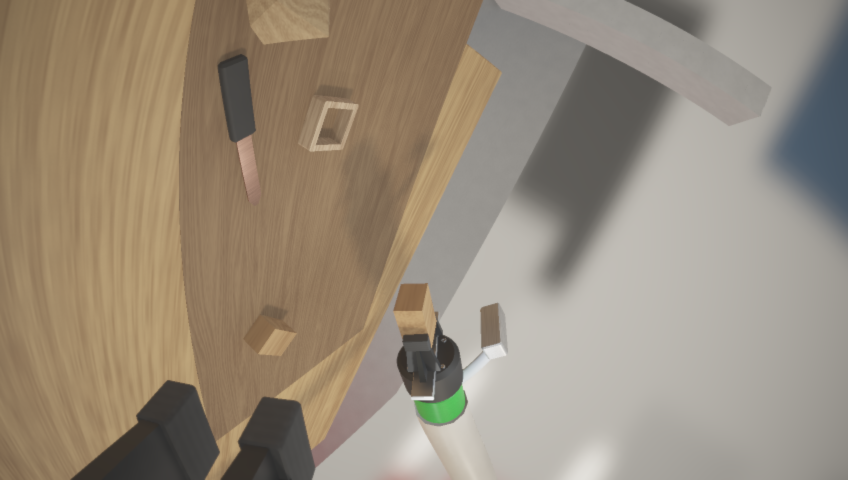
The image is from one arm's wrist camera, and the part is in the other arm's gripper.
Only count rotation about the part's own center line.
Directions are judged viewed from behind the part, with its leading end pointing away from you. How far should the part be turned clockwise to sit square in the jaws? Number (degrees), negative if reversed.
4
